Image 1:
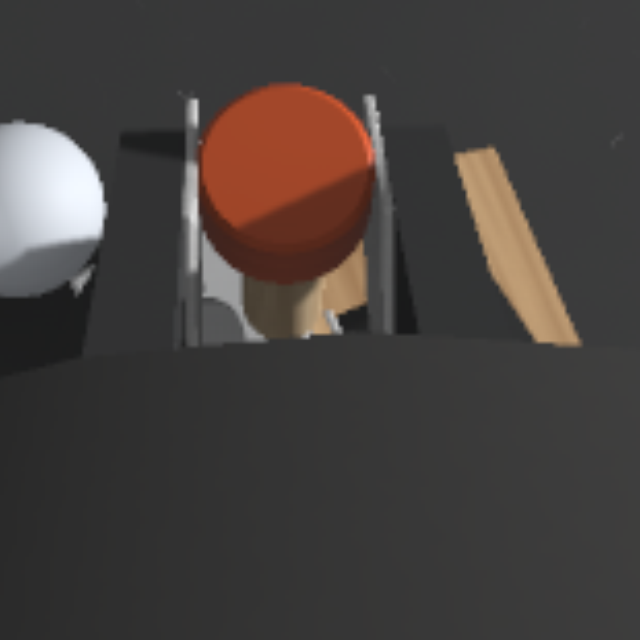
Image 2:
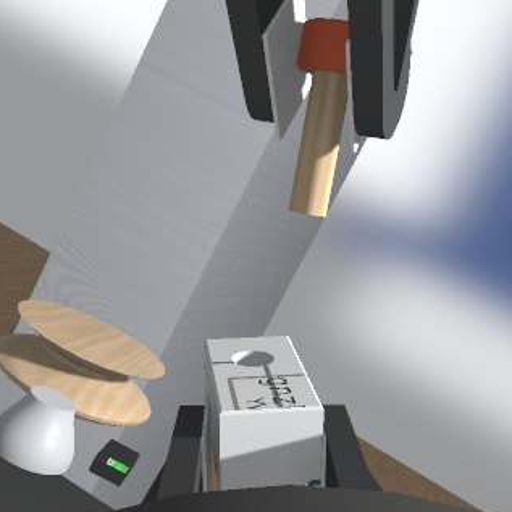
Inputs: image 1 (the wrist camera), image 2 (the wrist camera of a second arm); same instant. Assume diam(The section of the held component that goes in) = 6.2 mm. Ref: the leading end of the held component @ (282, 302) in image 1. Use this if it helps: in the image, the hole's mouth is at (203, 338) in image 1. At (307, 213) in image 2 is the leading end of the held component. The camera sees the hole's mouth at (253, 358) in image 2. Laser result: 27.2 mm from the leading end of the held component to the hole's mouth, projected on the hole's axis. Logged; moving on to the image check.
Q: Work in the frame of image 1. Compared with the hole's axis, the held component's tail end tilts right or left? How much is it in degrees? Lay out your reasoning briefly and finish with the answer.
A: Tip at (282, 302)
20 mm back along its center line: (283, 214)
If it were straight, that would be at (256, 272)
The difference has a component of 27.5 px right
At about 14.38 px/mm, that's 27.5 / 14.38 = 1.9 mm
Its tail end leans asin(1.9 / 20) = 5° that way, so its tip points left
So: Right, 5°
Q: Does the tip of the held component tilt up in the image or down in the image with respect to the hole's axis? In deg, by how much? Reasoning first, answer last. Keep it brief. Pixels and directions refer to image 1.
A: Tip at (282, 302)
20 mm back along its center line: (283, 214)
If it were straight, that would be at (256, 272)
The difference has a component of 58.9 px up in the image
At about 14.44 px/mm, that's 58.9 / 14.44 = 4.1 mm
Its tail end leans asin(4.1 / 20) = 12° that way, so its tip points down in the image
So: Down, 12°
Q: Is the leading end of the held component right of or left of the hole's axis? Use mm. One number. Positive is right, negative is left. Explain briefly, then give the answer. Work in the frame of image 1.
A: Tip at (282, 302), hole at (203, 338)
Gap along the axis ≈ 27.2 mm
Pushed straight in, it lands at (308, 333)
Its miss has a component of 105.3 px right
Scale that way ≈ 10.97 px/mm
Offset = 105.3 / 10.97 = 9.6 mm
So: 9.6
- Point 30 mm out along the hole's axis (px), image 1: (155, 305)
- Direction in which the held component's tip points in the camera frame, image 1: [0.03, 0.46, 0.89]
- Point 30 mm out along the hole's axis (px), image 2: (252, 193)
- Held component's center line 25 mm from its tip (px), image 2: (335, 56)
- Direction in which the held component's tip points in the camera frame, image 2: [-0.16, 0.96, 0.21]
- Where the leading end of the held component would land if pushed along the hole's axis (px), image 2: (303, 365)
